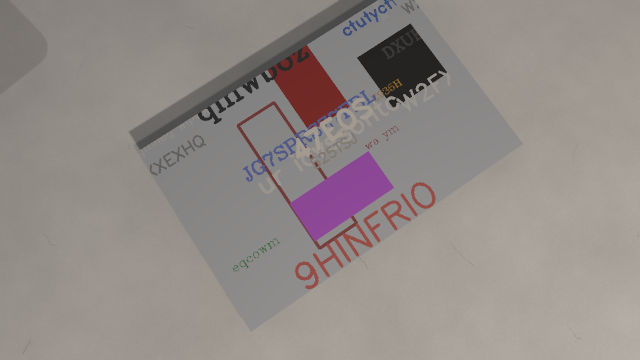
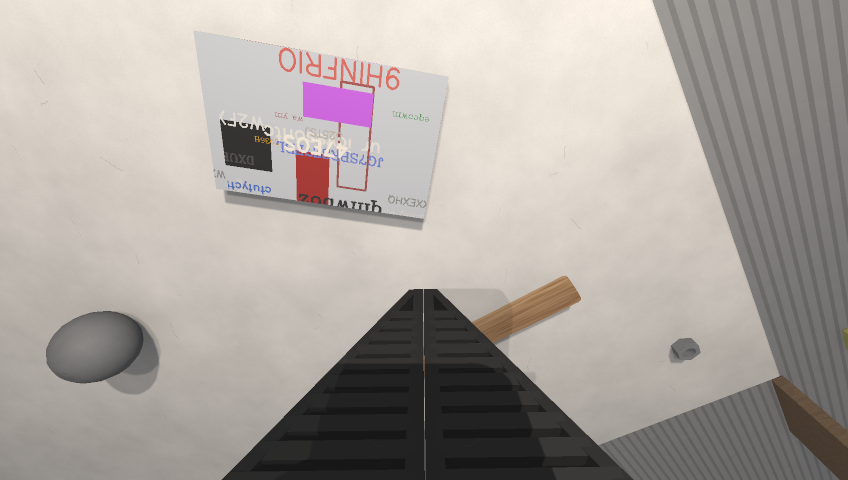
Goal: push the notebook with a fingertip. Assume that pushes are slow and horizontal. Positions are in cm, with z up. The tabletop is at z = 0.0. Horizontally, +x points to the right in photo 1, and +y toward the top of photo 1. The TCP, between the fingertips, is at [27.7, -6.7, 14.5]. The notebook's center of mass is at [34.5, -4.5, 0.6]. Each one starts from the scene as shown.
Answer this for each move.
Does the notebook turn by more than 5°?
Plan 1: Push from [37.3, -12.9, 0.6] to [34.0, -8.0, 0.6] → Yes.
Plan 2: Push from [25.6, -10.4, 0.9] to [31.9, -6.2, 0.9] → No.
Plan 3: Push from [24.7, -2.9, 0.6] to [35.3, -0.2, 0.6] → Yes.
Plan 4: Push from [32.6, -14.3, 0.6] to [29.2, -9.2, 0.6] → Yes.
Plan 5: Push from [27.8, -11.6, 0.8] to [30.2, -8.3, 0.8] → No.
